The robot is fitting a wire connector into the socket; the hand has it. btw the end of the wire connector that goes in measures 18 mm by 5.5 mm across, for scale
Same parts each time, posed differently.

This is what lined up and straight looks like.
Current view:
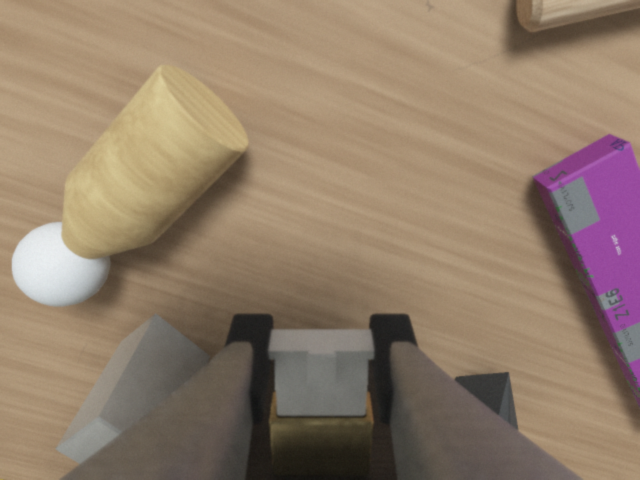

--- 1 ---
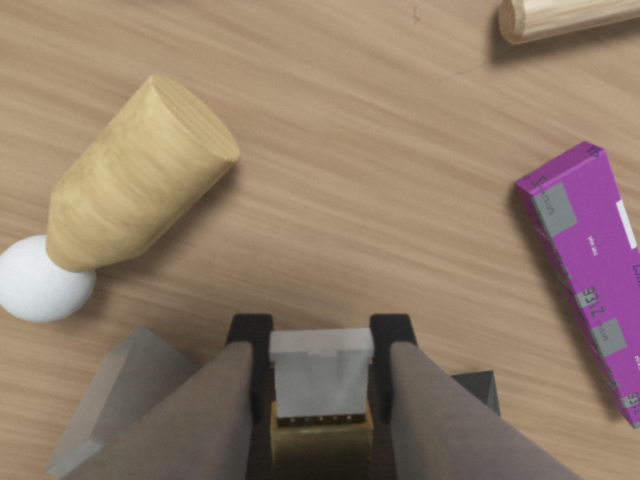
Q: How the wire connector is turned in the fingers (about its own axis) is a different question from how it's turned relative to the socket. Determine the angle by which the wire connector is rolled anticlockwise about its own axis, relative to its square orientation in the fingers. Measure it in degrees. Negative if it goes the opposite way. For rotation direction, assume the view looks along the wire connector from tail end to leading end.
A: 3.9

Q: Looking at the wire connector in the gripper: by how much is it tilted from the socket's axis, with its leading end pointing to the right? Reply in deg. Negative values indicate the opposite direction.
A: 0.1

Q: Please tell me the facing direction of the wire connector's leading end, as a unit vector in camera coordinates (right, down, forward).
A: [-0.01, 0.89, 0.45]

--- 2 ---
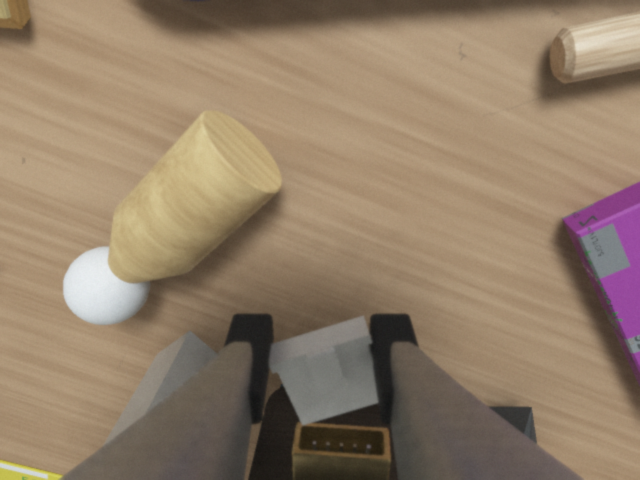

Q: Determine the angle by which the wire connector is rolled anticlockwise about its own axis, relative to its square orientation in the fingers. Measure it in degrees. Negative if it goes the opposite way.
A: 5.4

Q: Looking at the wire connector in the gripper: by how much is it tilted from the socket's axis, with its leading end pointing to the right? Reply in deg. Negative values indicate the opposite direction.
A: 17.1

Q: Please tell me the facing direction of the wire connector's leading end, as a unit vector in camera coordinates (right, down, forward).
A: [0.29, 0.86, 0.42]

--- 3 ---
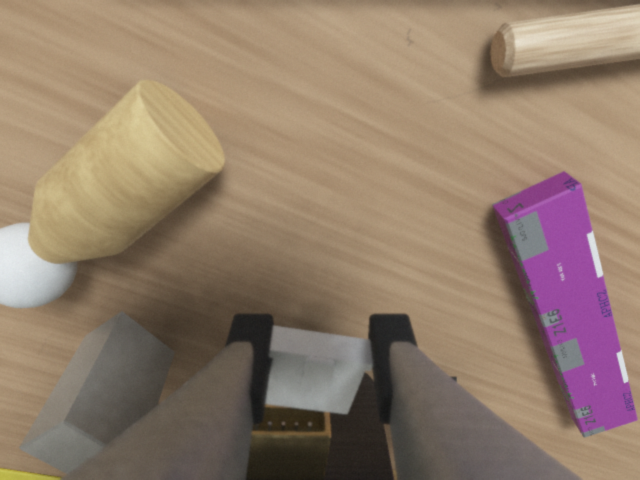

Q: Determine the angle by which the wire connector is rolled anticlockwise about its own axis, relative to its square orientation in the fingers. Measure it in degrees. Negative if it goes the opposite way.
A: -0.8

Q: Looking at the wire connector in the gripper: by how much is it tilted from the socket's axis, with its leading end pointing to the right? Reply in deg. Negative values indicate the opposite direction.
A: -6.2

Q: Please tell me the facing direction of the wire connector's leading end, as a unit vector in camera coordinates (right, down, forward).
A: [-0.19, 0.80, 0.57]

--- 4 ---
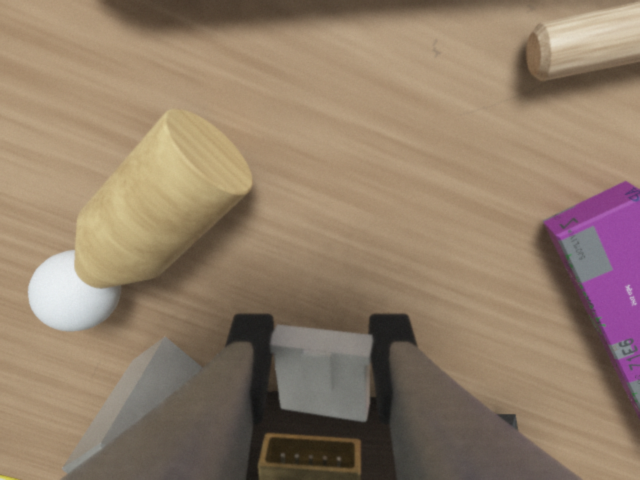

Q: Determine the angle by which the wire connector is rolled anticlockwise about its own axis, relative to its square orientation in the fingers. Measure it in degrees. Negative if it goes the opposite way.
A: -13.4

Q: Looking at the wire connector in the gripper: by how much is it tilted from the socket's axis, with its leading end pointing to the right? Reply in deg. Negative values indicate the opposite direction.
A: 3.1

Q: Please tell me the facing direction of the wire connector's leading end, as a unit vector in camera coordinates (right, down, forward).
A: [0.05, 0.89, 0.45]
